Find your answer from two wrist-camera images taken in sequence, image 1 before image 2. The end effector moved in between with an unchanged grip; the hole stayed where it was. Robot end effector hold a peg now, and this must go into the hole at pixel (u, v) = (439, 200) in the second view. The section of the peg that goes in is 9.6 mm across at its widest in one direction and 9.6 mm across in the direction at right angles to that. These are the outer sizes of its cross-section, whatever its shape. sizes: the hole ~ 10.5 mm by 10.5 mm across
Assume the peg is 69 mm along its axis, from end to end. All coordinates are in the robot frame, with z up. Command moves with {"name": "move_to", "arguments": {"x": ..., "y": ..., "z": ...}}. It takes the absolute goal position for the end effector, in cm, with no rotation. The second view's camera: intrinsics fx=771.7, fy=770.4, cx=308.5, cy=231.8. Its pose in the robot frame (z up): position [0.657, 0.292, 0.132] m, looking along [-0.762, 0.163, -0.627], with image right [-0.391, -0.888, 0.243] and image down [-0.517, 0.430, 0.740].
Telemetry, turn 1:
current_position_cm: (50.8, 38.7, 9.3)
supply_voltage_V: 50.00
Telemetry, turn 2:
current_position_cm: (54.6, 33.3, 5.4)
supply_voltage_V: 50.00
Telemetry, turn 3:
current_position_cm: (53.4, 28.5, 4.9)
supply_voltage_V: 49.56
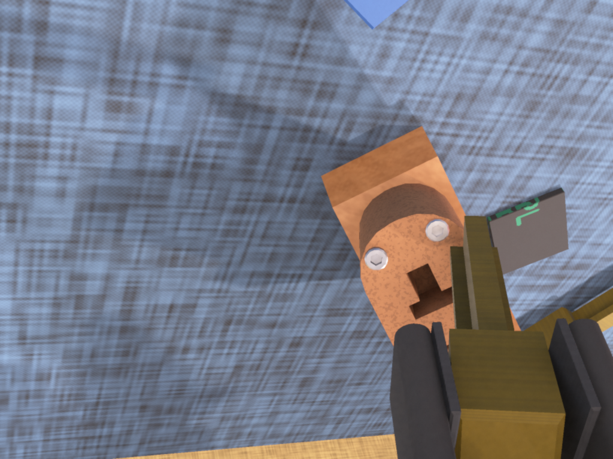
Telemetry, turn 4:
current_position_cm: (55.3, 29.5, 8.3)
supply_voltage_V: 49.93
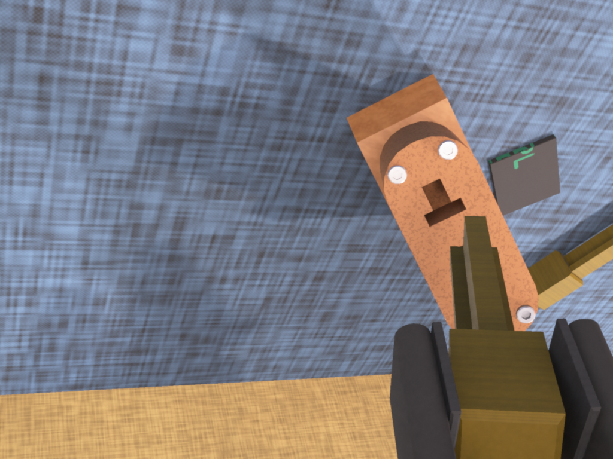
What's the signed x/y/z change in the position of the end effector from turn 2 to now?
(0.7, -3.8, 2.9)
